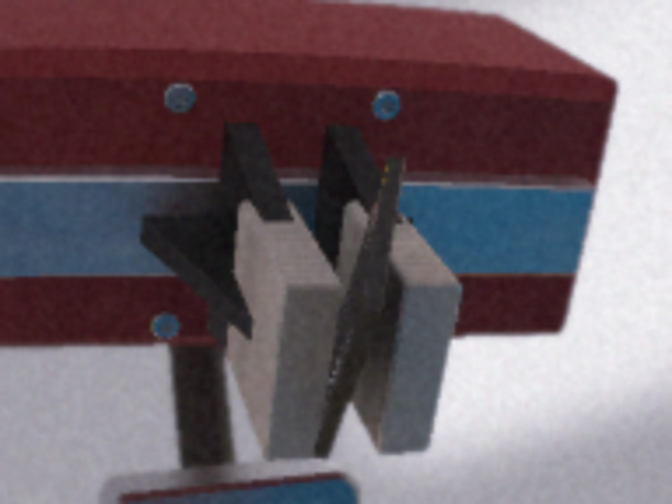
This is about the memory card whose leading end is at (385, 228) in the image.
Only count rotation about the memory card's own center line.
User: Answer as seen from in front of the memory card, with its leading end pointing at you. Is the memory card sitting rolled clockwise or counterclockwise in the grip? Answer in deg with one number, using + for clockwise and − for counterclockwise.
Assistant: 20
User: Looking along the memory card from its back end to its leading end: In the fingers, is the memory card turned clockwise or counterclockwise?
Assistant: counterclockwise
